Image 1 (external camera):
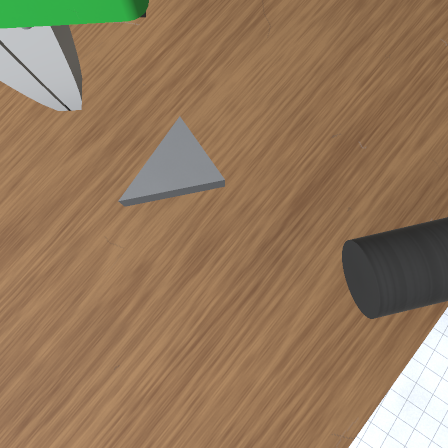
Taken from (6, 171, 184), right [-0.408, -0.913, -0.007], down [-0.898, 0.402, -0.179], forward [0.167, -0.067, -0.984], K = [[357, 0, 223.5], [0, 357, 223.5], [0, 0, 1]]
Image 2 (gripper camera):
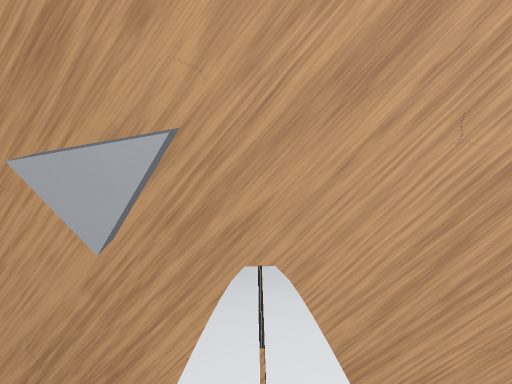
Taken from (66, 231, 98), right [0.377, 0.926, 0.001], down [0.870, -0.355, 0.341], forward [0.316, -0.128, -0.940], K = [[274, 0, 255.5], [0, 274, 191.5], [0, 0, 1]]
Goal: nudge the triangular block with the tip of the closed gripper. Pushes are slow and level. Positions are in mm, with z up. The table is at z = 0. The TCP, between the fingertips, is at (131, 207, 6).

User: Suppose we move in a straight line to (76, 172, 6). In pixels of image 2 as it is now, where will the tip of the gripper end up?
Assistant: (110, 188)

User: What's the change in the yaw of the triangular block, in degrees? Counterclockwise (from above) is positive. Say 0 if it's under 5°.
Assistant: 0
